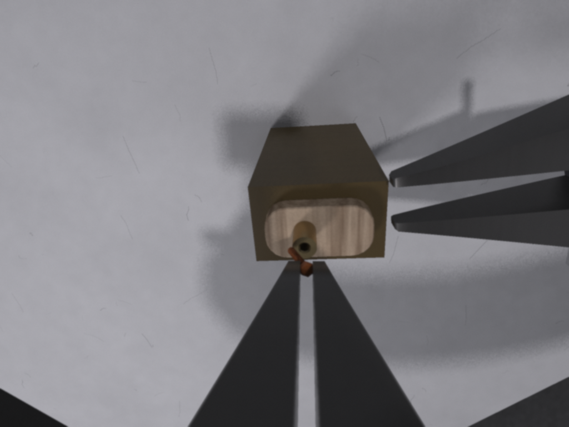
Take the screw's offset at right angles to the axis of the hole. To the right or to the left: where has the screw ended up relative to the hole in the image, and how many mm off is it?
To the left, 5.4 mm

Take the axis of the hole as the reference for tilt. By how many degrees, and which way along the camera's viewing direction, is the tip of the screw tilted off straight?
12° away from the camera

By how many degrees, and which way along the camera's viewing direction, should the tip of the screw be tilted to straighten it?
12° toward the camera

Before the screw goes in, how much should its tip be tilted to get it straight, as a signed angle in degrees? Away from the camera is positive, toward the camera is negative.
-12°

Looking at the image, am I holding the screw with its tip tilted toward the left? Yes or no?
Yes

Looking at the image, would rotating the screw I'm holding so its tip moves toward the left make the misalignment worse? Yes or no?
Yes
